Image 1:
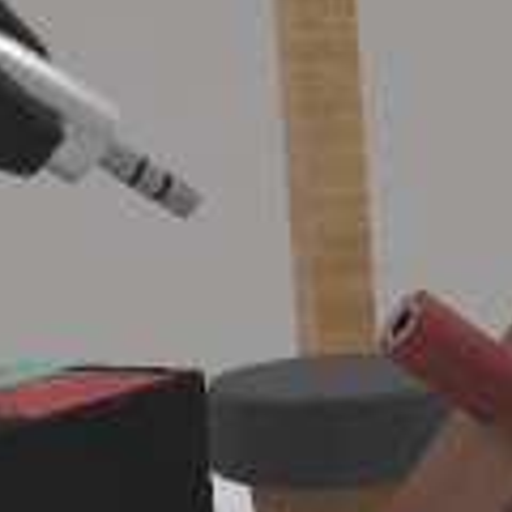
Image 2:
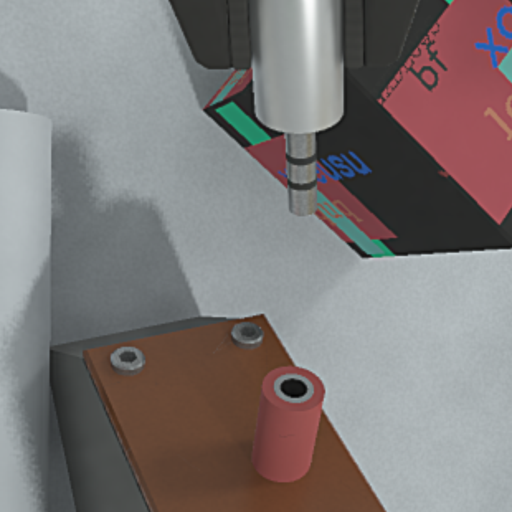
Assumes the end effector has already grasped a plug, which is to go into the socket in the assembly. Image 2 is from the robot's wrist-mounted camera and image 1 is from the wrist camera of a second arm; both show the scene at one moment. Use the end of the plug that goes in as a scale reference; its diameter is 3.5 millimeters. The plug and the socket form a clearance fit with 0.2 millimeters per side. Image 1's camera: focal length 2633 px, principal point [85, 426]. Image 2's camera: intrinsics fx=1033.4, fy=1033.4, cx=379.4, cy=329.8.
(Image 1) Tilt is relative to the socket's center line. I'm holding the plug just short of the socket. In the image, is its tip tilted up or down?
Up

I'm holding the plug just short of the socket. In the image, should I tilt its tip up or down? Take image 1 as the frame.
Down

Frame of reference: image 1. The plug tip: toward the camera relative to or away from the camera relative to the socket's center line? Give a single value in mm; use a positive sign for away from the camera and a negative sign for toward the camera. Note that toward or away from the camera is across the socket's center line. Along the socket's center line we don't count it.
-1.5

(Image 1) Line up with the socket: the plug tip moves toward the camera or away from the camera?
Away

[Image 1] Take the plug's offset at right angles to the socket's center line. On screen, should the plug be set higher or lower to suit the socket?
higher

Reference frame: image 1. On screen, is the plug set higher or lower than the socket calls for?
lower

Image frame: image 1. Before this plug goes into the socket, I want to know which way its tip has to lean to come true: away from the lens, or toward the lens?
Toward the lens

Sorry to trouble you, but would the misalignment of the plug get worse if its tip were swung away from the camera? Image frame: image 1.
Yes

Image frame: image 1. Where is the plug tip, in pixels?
[193, 206]

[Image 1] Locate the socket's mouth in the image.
[402, 322]

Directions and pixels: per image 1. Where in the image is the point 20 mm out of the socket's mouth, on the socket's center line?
[264, 224]

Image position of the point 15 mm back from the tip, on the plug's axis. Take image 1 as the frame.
[84, 138]

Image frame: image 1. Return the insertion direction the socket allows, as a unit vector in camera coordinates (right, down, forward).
[0.81, 0.54, 0.25]

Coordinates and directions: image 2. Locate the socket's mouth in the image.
[293, 388]

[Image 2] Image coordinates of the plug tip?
[303, 211]

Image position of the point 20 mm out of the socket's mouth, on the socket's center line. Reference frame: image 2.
[313, 277]

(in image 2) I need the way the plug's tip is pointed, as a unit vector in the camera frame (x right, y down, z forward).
[-0.02, 0.74, 0.68]

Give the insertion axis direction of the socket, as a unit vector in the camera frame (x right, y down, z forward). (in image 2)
[-0.18, 0.74, 0.65]

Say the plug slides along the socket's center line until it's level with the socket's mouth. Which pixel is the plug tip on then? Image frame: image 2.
[276, 375]

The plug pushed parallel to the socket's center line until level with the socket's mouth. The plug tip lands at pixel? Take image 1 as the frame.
[391, 345]
